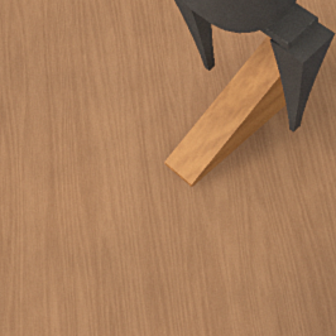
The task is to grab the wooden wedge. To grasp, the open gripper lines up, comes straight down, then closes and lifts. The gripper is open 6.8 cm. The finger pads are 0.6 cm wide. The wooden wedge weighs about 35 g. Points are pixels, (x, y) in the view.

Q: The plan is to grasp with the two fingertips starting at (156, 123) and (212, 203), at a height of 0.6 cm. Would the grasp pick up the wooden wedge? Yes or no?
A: No
